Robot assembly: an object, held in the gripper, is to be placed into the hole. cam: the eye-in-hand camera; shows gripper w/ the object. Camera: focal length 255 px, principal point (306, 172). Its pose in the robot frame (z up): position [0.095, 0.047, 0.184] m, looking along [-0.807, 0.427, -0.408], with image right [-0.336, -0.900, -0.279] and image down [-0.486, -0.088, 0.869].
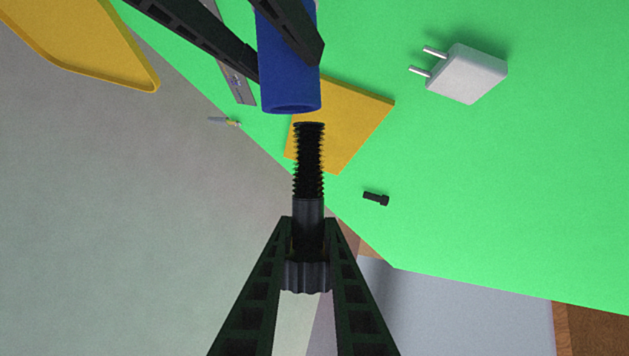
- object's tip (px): (308, 123)
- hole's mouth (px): (291, 109)
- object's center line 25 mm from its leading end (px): (308, 166)
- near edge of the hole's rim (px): (290, 106)
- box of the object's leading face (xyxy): [293, 121, 324, 125]
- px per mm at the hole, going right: 1.8
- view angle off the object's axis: 83°
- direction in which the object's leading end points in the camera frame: [0.01, -1.00, -0.07]
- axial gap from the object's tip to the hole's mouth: 6.8 mm
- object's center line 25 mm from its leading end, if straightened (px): (311, 166)
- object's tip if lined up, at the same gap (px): (292, 122)
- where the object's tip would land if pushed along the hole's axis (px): (308, 111)
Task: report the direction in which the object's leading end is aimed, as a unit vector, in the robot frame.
[0.54, 0.05, -0.84]
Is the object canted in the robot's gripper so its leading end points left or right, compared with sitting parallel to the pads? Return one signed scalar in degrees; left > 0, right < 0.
1
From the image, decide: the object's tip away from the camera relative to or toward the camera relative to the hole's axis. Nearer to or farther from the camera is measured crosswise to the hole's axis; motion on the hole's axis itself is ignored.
away
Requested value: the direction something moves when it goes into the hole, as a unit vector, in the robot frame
[0.56, 0.11, -0.82]
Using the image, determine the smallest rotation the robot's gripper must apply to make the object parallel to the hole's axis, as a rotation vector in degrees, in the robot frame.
[3, -1, 2]
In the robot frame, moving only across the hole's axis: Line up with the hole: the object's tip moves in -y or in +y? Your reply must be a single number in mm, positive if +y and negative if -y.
4.1
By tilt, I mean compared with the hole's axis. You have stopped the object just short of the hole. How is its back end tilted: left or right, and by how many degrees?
Left, 4°
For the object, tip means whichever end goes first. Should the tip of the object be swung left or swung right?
It should be swung left.
